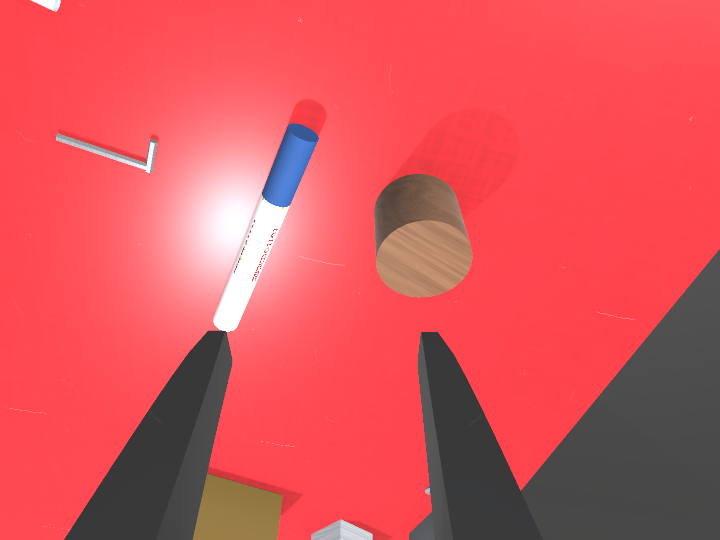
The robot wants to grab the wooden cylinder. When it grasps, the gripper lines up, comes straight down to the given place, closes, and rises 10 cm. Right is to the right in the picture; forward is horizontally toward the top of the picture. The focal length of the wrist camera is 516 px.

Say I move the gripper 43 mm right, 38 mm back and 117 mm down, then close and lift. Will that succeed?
Yes.

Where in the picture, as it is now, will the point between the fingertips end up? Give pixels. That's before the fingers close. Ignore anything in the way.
(418, 237)

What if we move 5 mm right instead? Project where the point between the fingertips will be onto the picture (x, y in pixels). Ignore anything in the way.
(341, 346)

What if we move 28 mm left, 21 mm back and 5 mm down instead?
(249, 376)

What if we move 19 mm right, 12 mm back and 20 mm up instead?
(384, 419)

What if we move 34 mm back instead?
(328, 411)
